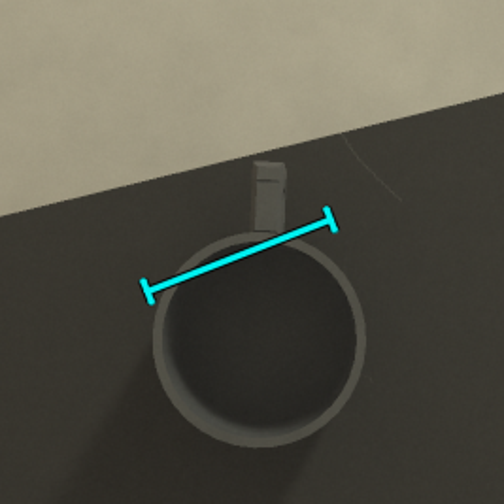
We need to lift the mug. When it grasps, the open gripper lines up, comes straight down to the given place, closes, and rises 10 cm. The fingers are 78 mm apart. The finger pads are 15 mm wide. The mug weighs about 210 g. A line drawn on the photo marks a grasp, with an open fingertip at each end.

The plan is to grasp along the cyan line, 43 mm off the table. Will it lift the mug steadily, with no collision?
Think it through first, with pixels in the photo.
Open fingertips: (147, 291) and (330, 219)
Way in: clear.
The fingers overlap it by 41 mm from their tips.
Width at the pads: 56 mm
Once gripped, the pads press on it head-on.
Weight: about 210 g
Center of mass: (264, 321), 29 mm horizontally from the middle of where it's gripped
The pads can hold that.
Answer: Yes.
